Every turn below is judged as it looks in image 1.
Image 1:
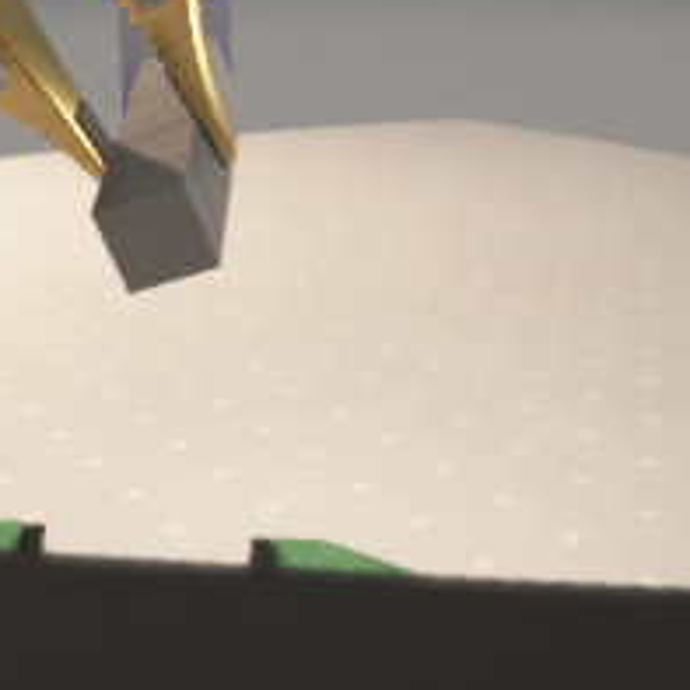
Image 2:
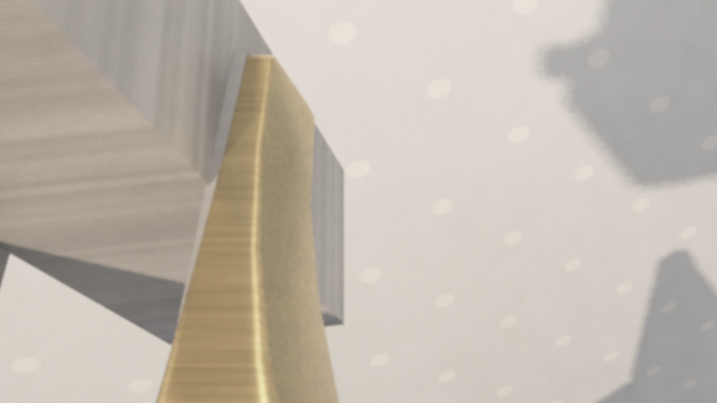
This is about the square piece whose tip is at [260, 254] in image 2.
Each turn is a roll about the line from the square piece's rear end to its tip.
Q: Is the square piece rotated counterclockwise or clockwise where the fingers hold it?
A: clockwise

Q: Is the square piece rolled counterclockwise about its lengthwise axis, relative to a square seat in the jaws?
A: no
